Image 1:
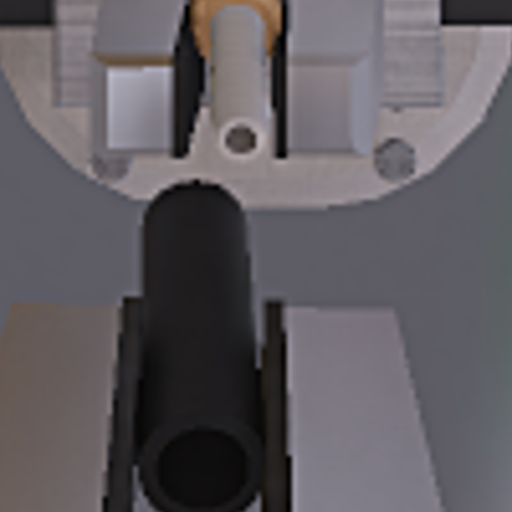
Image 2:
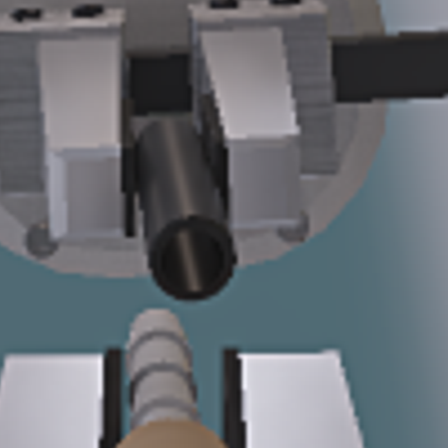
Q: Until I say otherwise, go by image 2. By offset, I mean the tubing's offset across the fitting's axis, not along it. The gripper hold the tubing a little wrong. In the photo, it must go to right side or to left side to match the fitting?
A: Left side
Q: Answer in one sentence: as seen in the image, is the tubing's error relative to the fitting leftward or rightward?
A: Its error is rightward.
